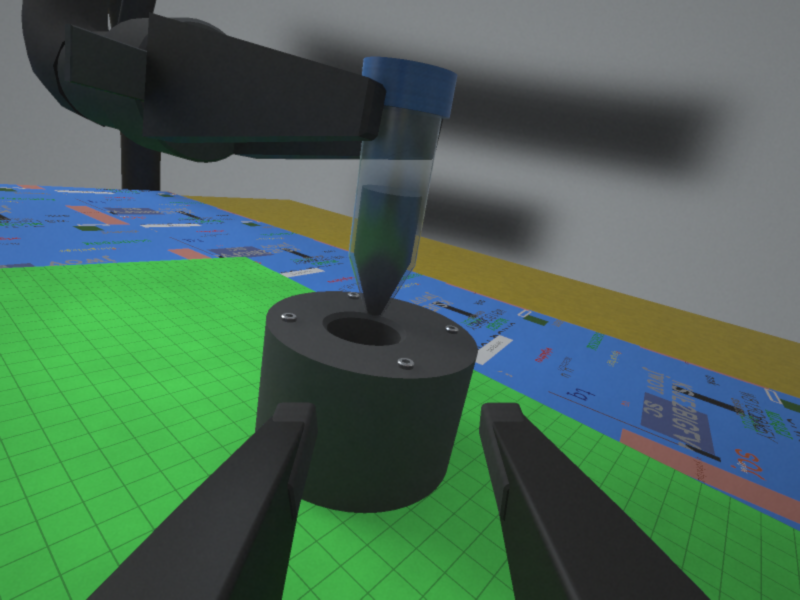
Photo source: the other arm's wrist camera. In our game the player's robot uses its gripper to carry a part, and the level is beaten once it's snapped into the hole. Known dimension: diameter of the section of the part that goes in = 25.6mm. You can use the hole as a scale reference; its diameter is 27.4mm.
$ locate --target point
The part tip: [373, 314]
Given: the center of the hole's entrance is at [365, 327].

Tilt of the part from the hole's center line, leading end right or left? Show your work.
Leading end at [373, 314]
50 mm back along its center line: [393, 186]
If it were straight, that would be at [396, 186]
The difference has a component of 3.8 px left
At about 2.79 px/mm, that's 3.8 / 2.79 = 1.4 mm
Its tail end leans asin(1.4 / 50) = 2° that way, so its leading end points right
Final answer: right

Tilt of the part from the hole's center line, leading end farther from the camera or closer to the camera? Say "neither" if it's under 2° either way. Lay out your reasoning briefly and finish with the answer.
If it were straight, the part would be seen about 70° from end-on
It's seen about 67° from end-on
Its tail end leans 70 - 67 = 3° closer to the camera, so its leading end points farther from the camera
Final answer: farther

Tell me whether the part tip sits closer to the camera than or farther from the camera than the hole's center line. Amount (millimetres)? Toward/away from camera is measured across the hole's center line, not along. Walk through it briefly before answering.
Leading end at [373, 314], hole at [365, 327]
Gap along the axis ≈ 0.4 mm
Pushed straight in, it lands at [373, 315]
Its miss has a component of 13.1 px farther from the camera
Scale that way ≈ 0.93 px/mm
Offset = 13.1 / 0.93 = 14.1 mm
Final answer: 14.1 mm farther
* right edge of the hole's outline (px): [401, 333]
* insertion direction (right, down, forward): [-0.18, 0.94, 0.30]
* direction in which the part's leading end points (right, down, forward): [-0.16, 0.92, 0.35]
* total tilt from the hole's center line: 4°
